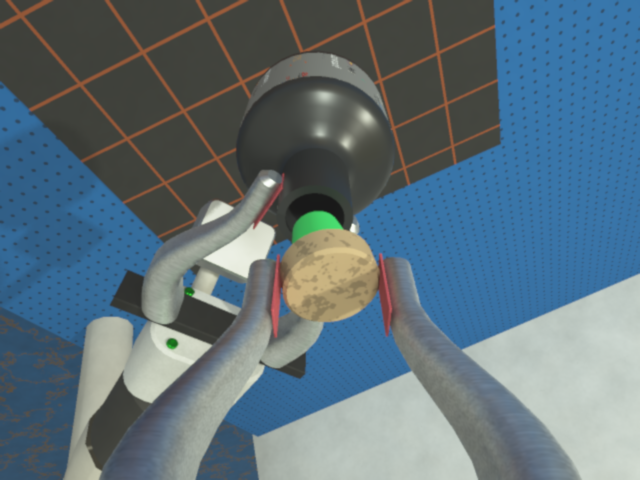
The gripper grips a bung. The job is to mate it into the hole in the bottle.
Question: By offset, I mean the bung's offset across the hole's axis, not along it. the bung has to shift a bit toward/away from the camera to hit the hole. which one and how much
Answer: away, 1.9 mm
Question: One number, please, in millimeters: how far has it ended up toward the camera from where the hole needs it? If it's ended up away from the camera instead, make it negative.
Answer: +1.9 mm
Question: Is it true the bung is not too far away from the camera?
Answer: Yes
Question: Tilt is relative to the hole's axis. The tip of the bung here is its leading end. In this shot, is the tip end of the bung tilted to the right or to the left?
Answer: It's tilted to the left.
